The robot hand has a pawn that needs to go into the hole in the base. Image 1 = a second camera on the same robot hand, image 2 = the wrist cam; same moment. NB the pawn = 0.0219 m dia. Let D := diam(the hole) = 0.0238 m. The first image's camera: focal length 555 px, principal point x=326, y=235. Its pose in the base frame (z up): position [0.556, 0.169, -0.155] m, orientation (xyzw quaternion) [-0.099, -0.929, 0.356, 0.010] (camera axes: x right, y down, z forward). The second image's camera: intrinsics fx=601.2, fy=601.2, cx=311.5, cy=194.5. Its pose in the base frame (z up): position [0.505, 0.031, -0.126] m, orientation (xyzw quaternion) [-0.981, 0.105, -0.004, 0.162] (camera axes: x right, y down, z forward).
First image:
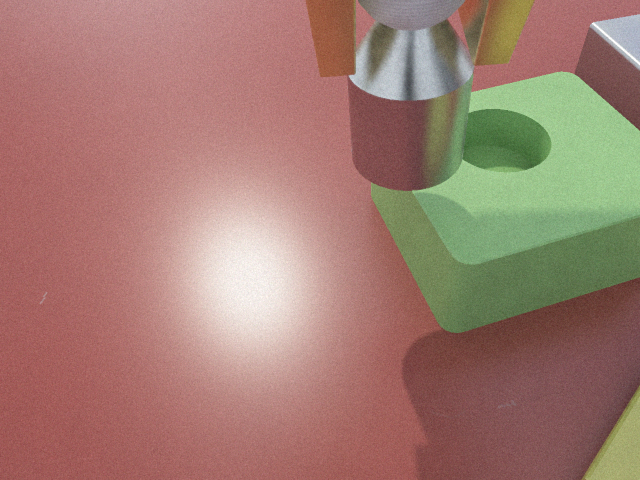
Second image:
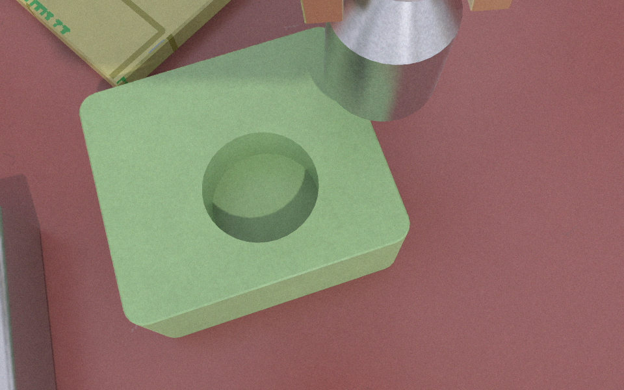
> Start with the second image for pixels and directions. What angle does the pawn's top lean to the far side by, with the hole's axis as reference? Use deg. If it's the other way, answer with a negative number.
0

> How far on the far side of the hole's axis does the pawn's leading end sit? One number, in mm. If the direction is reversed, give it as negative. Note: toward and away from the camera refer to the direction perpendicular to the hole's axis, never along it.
+18.2

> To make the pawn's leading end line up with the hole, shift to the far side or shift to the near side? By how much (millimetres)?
Near side, 18.2 mm

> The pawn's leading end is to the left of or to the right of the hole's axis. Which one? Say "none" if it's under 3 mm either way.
Right

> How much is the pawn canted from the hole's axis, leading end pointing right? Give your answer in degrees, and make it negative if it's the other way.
-2

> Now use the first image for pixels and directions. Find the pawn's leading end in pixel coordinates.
x=406, y=154

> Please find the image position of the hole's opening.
x=499, y=138

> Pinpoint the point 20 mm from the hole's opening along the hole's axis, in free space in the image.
x=516, y=63

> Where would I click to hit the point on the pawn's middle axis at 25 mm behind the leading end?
x=410, y=39

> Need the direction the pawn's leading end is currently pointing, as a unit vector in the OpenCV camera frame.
[0.08, 0.66, 0.75]

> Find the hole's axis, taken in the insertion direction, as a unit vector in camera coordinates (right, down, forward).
[0.05, 0.66, 0.75]

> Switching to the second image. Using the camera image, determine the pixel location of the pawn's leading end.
x=380, y=71

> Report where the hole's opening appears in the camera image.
x=260, y=185

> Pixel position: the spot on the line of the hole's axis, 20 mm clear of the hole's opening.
x=247, y=146

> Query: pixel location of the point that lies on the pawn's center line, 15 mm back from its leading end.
x=390, y=25

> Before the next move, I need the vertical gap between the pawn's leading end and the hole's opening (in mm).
12.0 mm

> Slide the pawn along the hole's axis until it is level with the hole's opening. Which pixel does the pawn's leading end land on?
x=375, y=100

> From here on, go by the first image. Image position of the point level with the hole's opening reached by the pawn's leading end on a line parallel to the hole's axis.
x=403, y=197
